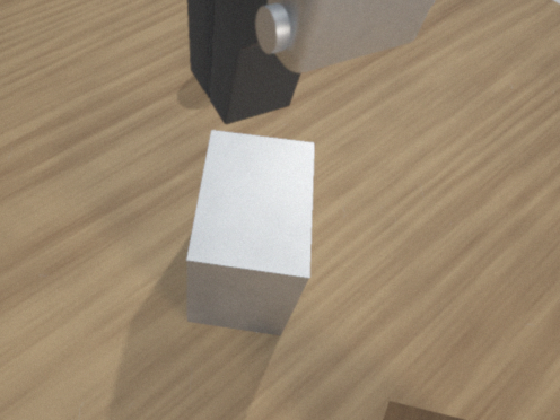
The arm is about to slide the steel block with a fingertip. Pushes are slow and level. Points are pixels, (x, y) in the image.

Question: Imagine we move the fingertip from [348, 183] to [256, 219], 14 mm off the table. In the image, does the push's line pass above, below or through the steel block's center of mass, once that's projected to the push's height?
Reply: Above it

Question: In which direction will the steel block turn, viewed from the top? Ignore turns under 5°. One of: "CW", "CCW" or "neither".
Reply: CCW
